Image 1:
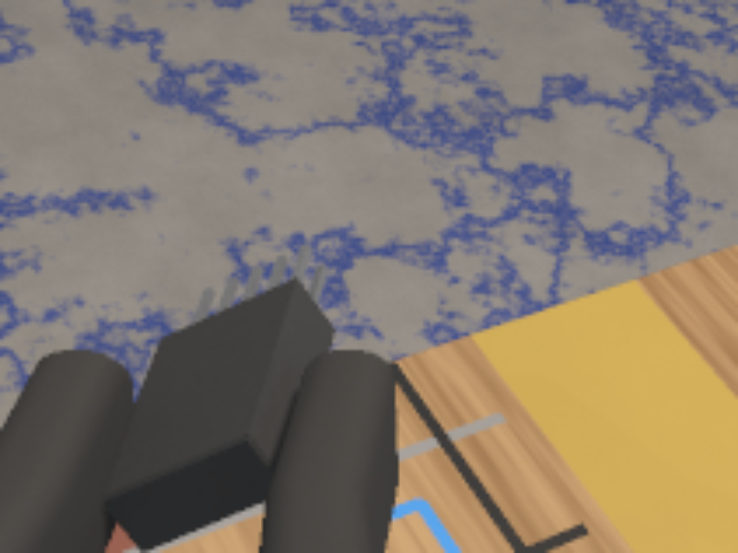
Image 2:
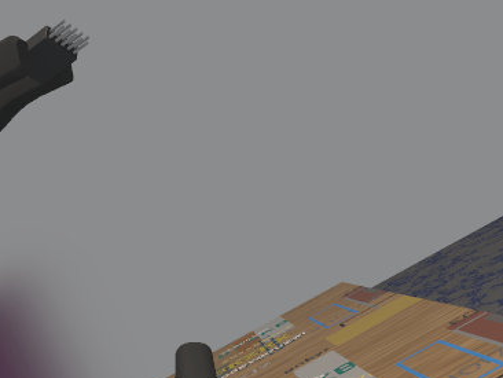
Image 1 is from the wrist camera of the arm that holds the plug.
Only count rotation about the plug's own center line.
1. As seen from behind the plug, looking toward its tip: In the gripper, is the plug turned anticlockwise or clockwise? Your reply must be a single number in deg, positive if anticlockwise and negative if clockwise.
28.5
